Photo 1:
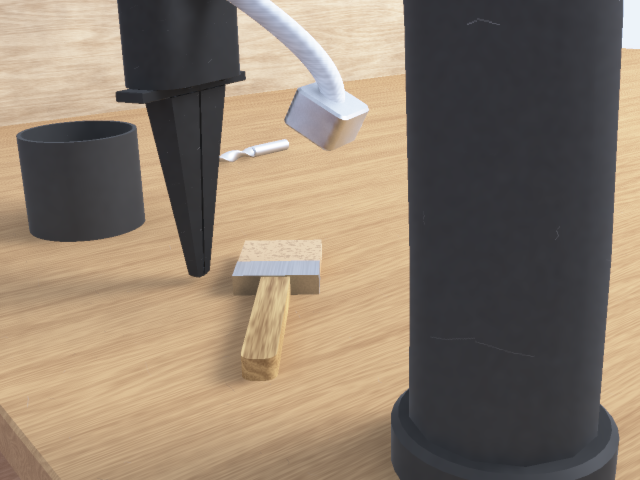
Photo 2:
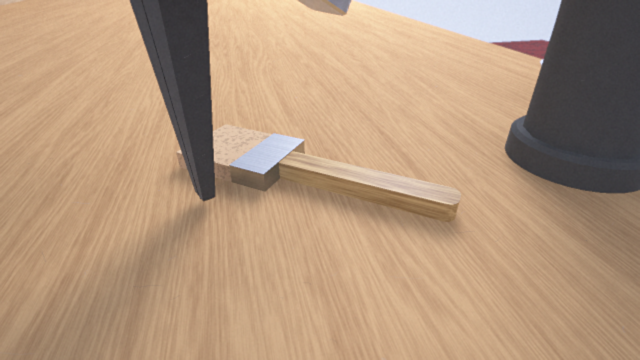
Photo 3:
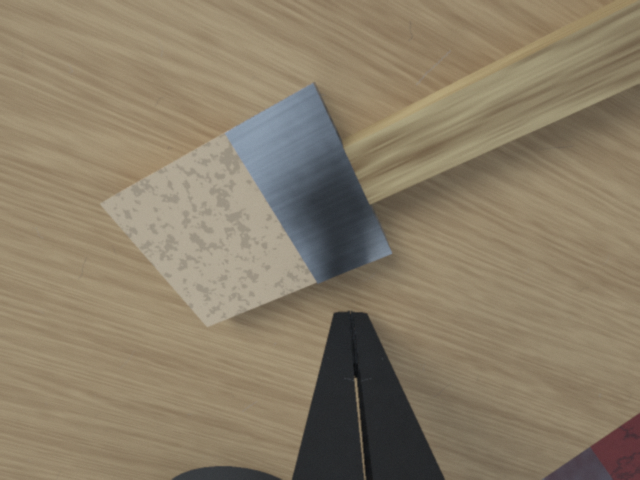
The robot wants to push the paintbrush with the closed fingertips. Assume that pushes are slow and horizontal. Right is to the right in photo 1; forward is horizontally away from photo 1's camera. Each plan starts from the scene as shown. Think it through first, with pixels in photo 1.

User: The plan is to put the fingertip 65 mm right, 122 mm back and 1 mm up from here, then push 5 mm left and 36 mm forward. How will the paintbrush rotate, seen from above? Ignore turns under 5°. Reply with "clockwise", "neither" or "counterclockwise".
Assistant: Center of mass: (275, 284)
Path: (293, 357) to (286, 327)
Looking along the push, its line passes 1 mm right of the center of mass.
That leaves almost no lever to turn it.
Answer: neither

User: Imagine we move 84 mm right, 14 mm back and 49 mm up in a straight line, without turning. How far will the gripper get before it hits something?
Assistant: Path of the gripper's tip: (199, 275) to (327, 206)
Height above the table: 4 mm to 53 mm
Nothing is in the way.
Answer: All the way
